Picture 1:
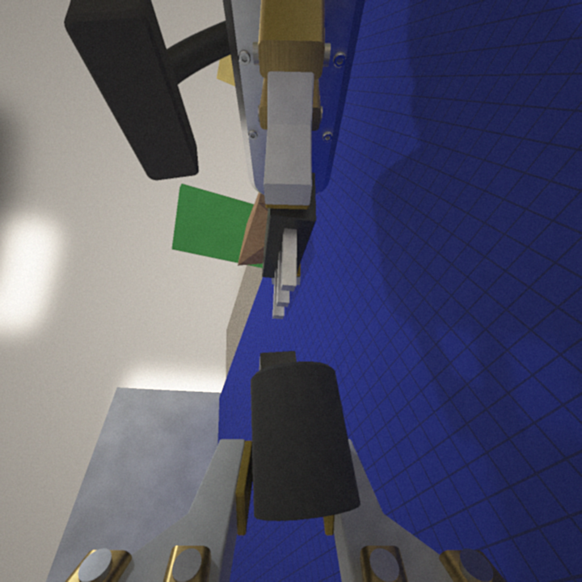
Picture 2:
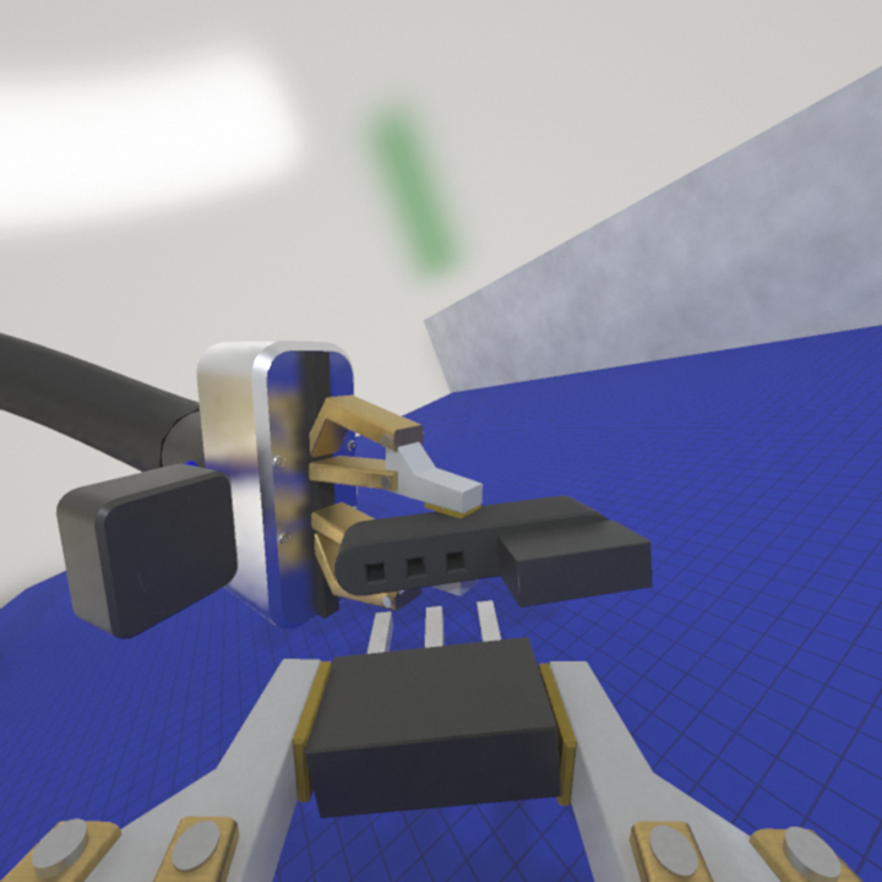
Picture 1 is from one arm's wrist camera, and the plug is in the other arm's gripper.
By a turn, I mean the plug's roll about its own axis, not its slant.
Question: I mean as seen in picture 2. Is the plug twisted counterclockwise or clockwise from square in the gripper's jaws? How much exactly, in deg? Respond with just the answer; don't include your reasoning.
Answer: counterclockwise, 7°

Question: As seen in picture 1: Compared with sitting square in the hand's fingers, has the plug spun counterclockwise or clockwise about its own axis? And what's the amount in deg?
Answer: clockwise, 7°
